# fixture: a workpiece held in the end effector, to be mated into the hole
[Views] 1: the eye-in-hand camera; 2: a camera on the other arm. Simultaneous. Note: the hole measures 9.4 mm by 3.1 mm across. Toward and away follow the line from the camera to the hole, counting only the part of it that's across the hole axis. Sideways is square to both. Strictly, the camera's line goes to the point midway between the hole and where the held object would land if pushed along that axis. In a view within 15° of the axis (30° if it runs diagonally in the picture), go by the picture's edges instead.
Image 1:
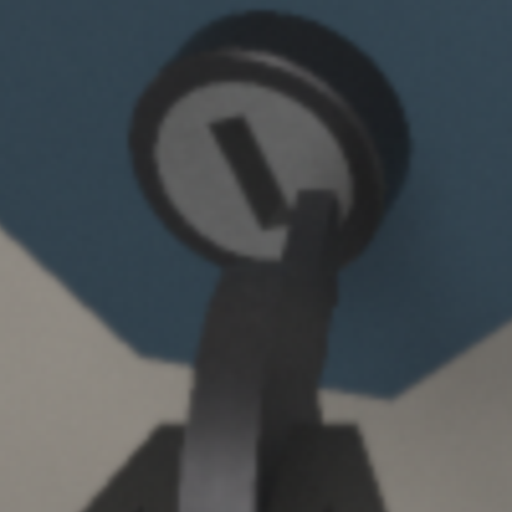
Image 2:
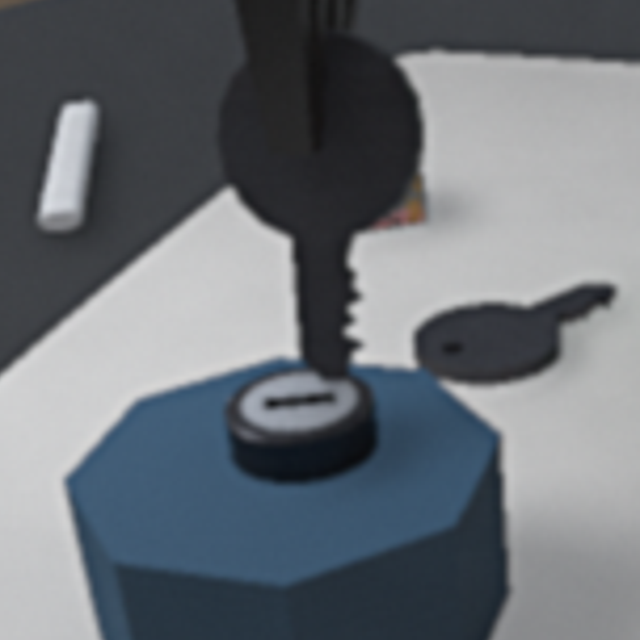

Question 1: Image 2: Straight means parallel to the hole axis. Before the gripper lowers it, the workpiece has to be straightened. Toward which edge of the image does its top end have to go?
Left
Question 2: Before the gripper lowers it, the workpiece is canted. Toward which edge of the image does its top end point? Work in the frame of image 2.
Right
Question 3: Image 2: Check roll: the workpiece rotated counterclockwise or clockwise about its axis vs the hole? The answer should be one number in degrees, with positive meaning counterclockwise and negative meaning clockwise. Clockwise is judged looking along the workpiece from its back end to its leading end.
-21.2
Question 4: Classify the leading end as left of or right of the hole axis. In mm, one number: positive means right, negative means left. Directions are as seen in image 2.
5
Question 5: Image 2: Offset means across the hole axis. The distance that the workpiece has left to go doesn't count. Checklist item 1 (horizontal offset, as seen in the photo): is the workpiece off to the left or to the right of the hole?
Right
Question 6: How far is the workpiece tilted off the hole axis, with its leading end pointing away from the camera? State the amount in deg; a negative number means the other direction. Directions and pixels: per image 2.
-13.8
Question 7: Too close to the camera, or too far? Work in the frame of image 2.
Too far.
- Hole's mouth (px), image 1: [253, 173]
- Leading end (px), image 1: [324, 222]
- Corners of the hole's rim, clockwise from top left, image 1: [206, 122], [244, 113], [298, 223], [261, 231]
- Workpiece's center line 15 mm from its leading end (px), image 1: [297, 341]
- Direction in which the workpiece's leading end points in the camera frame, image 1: [0.00, -0.42, 0.91]
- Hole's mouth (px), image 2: [299, 401]
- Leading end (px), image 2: [335, 379]
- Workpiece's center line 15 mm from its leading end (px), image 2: [327, 265]
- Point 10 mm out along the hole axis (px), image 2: [291, 330]
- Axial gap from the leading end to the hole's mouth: 1 mm
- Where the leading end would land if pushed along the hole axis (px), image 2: [335, 383]
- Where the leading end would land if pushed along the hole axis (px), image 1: [326, 218]
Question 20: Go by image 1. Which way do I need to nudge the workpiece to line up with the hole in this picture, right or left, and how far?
Left, 6 mm
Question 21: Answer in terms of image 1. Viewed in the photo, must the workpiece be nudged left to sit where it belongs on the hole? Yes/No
Yes
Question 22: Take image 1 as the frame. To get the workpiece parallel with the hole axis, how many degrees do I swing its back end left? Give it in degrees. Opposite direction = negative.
9.4
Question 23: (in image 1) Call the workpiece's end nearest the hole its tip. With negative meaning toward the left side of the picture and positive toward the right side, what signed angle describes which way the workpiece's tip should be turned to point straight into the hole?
+9.4°
